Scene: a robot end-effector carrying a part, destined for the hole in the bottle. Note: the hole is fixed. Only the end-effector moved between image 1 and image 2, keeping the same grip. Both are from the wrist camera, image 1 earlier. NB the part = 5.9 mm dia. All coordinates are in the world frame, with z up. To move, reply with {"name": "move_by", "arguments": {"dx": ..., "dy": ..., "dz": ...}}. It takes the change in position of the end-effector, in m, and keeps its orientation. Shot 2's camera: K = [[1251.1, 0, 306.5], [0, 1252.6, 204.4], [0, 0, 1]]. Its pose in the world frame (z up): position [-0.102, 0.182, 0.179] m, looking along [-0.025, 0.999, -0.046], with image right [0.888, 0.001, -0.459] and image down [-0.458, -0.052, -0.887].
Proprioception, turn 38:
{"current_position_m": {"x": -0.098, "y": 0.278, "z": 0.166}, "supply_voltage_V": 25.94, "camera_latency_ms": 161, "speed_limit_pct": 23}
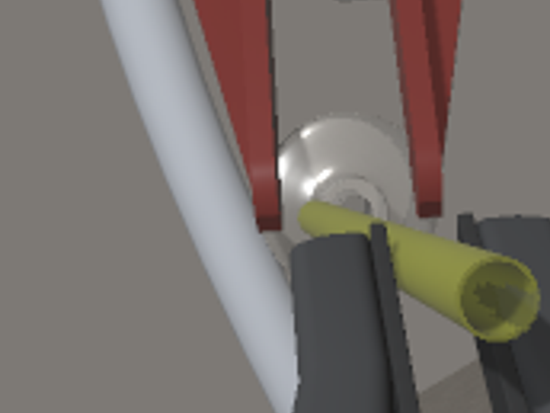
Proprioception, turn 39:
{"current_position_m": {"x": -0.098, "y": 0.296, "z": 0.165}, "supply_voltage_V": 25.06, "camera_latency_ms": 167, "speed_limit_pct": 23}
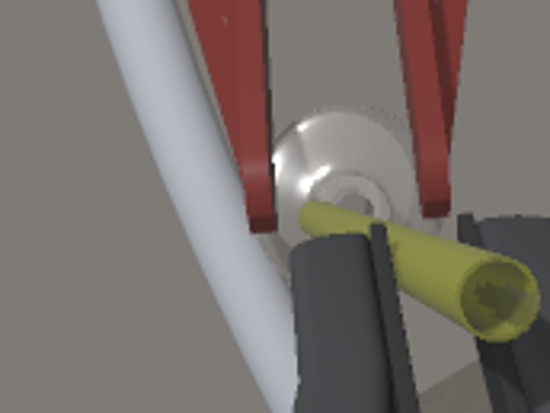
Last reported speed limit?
23%
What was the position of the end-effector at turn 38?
{"x": -0.098, "y": 0.278, "z": 0.166}
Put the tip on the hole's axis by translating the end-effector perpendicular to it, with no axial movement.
{"name": "move_by", "arguments": {"dx": 0.006, "dy": 0.000, "dz": -0.003}}
